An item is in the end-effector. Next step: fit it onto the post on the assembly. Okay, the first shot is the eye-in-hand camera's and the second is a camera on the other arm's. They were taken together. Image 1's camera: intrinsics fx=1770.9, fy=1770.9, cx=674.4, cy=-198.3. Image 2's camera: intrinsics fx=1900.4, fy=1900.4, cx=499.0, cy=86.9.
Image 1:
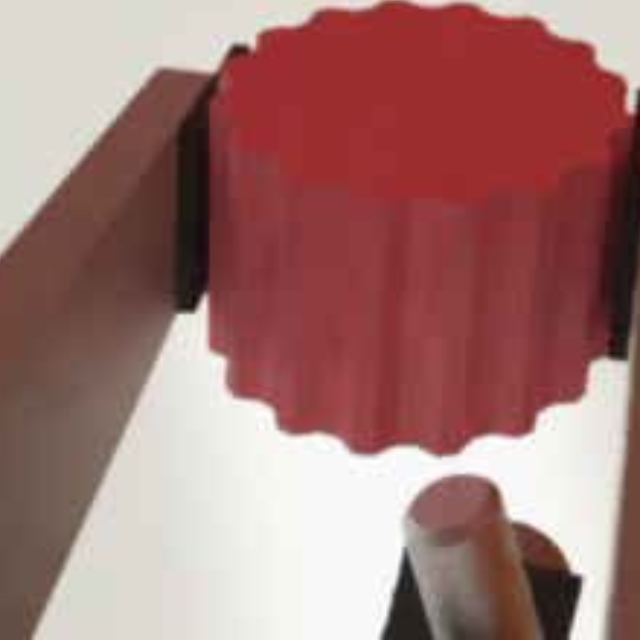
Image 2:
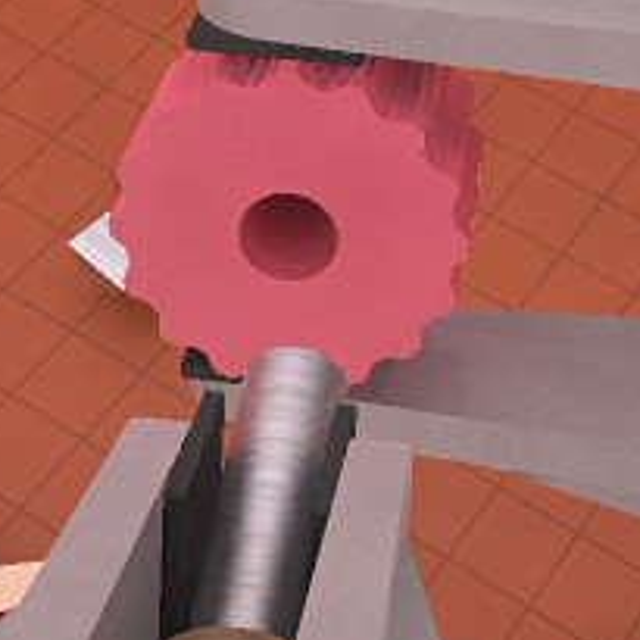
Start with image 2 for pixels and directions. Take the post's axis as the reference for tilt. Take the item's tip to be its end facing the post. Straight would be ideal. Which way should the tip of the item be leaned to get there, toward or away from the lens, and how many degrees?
Away from the lens, 17°

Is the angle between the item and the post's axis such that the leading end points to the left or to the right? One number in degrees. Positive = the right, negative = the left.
-2

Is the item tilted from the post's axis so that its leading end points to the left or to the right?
Left
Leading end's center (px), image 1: (411, 324)
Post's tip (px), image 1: (448, 500)
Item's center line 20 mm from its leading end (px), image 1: (426, 93)
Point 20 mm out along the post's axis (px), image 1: (384, 282)
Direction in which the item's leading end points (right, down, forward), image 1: [-0.10, 0.94, 0.33]
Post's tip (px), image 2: (298, 372)
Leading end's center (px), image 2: (288, 237)
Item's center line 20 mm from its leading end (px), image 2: (321, 133)
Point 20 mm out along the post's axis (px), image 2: (333, 191)
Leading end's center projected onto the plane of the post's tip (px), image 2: (259, 368)
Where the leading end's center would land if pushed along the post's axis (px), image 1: (455, 473)

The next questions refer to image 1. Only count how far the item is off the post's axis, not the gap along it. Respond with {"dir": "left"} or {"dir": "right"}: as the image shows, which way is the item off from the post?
{"dir": "right"}

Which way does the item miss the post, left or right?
right

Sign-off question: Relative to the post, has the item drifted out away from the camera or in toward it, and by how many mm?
Out away from the camera, 2.8 mm

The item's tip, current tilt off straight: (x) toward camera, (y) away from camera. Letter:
y

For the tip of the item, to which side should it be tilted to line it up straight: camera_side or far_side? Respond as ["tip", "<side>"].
["tip", "camera_side"]
